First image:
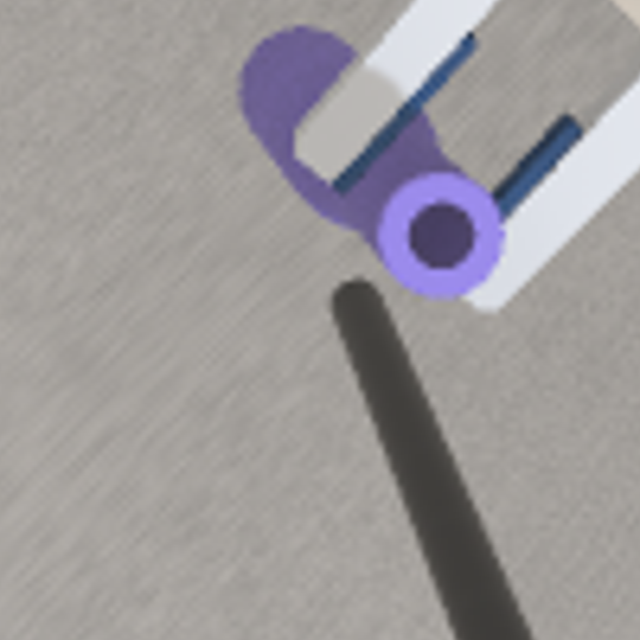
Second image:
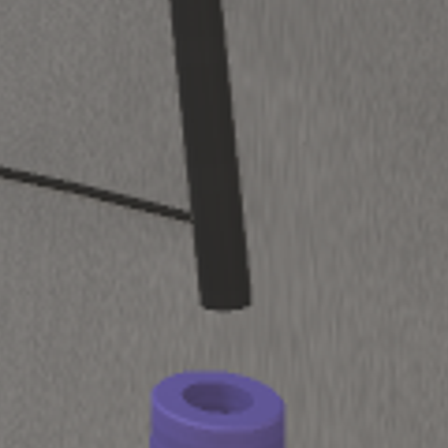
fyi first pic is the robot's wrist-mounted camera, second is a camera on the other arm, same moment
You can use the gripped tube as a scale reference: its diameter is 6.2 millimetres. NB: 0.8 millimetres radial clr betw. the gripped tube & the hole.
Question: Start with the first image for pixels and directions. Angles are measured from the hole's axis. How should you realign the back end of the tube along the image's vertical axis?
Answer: Tilt it up
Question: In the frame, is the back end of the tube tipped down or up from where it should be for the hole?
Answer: down
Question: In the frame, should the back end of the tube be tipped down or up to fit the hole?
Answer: up
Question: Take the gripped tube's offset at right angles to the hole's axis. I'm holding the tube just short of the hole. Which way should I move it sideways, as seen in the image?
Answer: Right.
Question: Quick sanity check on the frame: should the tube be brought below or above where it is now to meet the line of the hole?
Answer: Above
